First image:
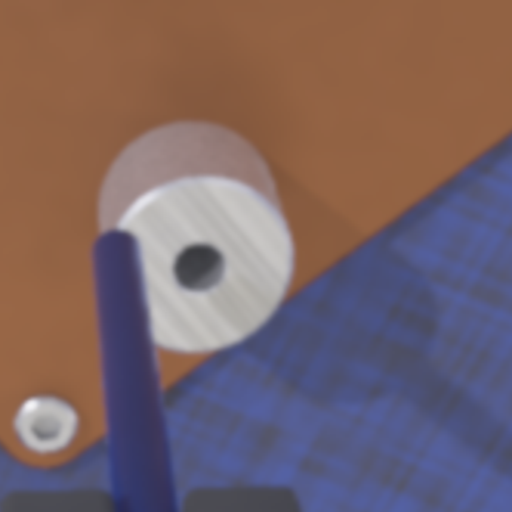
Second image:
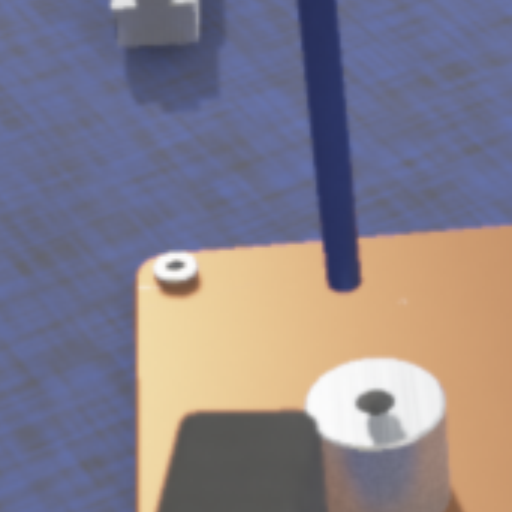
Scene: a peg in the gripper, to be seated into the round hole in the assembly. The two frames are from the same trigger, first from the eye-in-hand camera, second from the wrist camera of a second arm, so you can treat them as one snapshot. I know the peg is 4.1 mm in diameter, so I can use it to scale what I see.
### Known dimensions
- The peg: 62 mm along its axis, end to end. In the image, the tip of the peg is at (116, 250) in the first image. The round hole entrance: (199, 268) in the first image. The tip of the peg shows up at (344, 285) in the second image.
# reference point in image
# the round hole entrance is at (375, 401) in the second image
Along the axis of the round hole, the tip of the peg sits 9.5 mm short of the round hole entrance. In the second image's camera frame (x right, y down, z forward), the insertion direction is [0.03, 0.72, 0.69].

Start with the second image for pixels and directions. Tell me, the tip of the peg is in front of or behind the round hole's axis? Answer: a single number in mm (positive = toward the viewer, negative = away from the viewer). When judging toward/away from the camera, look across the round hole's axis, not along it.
-9.2
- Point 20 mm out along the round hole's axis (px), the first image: (221, 373)
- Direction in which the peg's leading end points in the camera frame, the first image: [0.03, -0.56, 0.83]
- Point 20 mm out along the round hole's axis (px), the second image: (363, 256)
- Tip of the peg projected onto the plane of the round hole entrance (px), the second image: (350, 352)
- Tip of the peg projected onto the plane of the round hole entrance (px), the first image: (111, 205)
